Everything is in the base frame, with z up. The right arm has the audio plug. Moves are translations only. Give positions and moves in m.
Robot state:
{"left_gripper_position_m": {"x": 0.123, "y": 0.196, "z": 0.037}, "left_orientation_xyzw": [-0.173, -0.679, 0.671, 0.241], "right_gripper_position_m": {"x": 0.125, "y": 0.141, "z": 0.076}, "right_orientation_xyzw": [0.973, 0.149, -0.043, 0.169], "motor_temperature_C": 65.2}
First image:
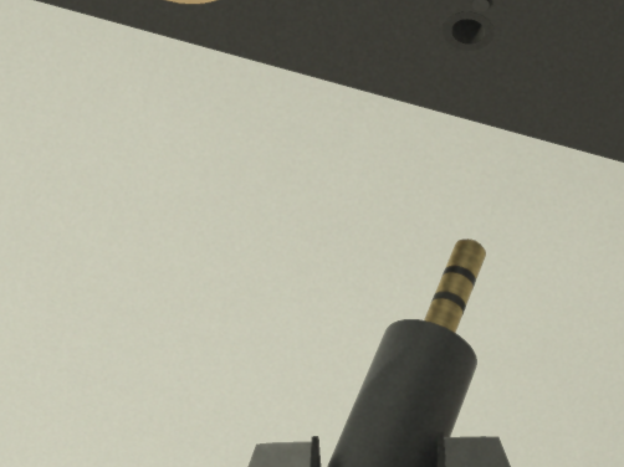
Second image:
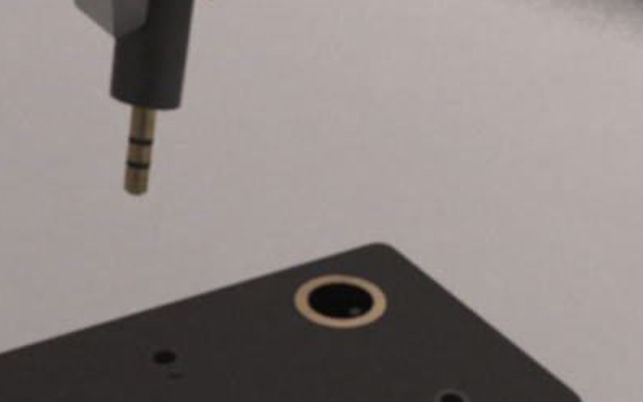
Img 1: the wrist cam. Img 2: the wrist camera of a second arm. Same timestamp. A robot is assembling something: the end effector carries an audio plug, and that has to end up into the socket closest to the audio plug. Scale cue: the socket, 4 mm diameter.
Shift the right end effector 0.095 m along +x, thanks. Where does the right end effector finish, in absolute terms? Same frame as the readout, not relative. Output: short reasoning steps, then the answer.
Now at {"x": 0.125, "y": 0.141, "z": 0.076}
Move by {"x": 0.095, "y": 0.000, "z": 0.000}
x: 0.125 + 0.095 = 0.220
y: 0.141 + 0.000 = 0.141
z: 0.076 + 0.000 = 0.076
Answer: {"x": 0.220, "y": 0.141, "z": 0.076}

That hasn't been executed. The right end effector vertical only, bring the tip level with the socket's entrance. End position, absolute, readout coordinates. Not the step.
{"x": 0.125, "y": 0.141, "z": 0.044}
